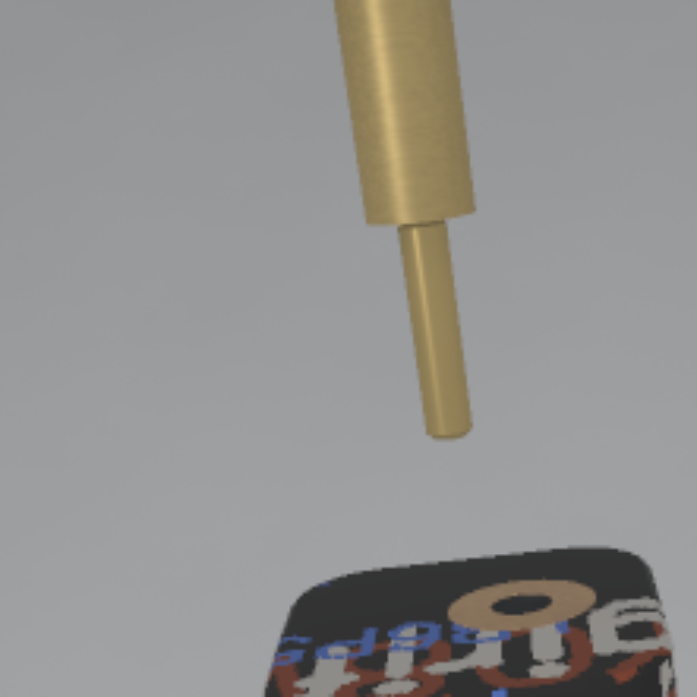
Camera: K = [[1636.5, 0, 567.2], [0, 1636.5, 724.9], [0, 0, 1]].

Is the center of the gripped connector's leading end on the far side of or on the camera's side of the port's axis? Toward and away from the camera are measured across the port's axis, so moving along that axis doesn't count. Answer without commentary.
Far side
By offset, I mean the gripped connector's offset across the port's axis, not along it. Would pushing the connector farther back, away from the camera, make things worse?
Yes
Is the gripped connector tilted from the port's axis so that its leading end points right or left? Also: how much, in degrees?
0°
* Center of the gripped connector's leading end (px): (450, 436)
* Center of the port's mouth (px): (521, 604)
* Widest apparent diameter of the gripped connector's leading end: 33 px
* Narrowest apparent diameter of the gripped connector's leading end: 7 px
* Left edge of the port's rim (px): (490, 608)
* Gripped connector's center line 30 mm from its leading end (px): (399, 57)
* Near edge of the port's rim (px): (523, 614)
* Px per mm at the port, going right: 14.3
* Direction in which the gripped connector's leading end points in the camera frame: [0.10, 0.91, 0.39]
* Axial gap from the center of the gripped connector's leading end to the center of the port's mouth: 5.7 mm
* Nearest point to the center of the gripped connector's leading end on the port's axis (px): (512, 526)
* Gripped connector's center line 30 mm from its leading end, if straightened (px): (399, 57)
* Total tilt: 0°
